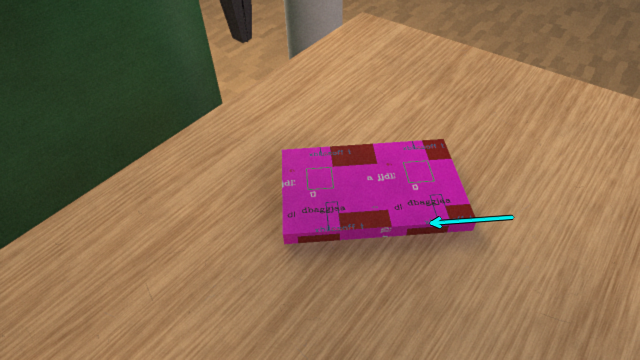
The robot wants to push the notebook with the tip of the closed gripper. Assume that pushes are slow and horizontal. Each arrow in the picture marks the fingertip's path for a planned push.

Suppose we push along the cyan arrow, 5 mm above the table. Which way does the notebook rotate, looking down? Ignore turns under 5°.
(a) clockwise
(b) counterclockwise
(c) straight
a
